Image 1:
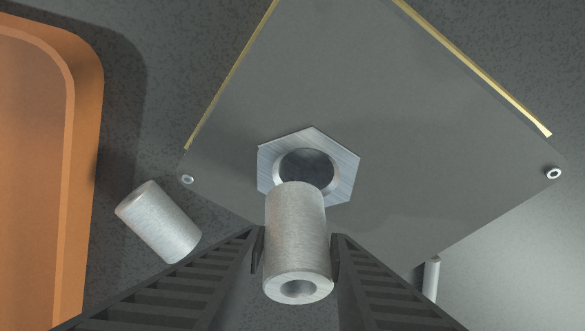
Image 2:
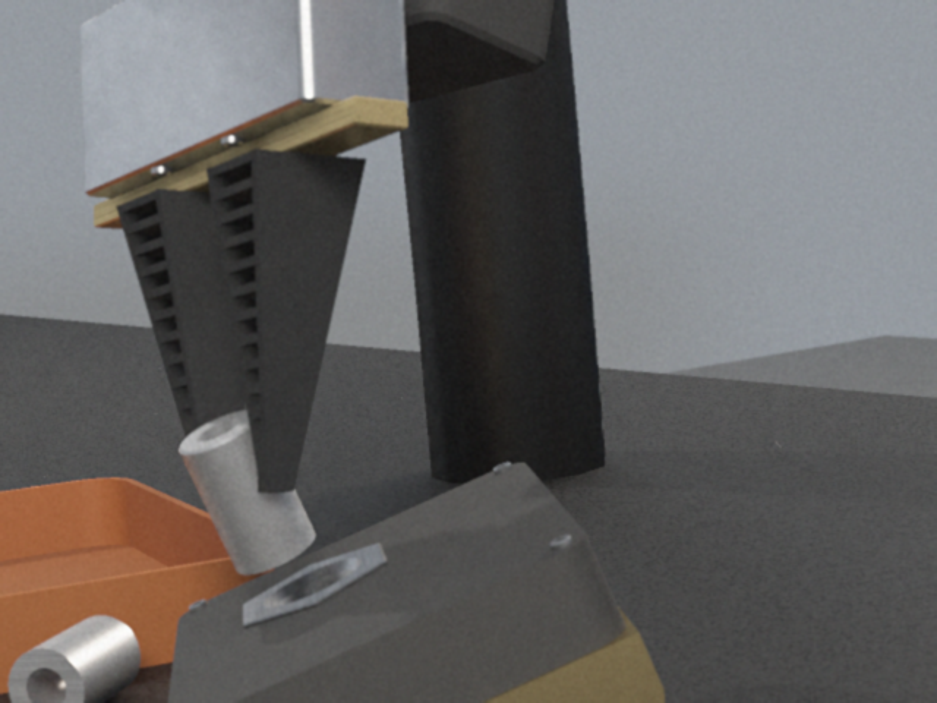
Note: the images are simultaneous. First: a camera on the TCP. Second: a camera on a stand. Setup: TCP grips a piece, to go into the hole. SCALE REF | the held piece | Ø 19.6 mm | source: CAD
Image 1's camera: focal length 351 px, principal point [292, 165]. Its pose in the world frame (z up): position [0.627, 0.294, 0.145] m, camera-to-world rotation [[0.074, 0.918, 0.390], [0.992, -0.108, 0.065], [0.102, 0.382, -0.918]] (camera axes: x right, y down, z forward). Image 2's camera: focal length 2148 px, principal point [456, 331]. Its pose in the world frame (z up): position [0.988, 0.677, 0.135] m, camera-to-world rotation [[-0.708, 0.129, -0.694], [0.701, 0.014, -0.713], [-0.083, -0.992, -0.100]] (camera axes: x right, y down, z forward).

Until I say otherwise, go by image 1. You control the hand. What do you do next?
Tilt the piece's rear end 7 degrees to the left and 5 degrees nearer to the camera, pivoting on its tip. Shift the piece 3.0 mm to the right and 3.7 mm nearer to the camera. Then push it straight in.
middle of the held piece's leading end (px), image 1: [294, 201]
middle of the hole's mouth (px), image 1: [305, 175]
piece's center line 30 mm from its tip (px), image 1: [298, 283]
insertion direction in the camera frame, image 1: [0.09, -0.61, 0.78]
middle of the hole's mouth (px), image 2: [312, 582]
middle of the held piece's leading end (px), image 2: [275, 551]
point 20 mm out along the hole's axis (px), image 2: [276, 503]
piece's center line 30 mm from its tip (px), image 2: [220, 436]
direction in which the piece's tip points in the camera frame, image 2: [0.38, 0.88, 0.27]
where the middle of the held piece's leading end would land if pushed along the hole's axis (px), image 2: [293, 590]
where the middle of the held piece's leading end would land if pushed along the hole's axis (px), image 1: [296, 182]
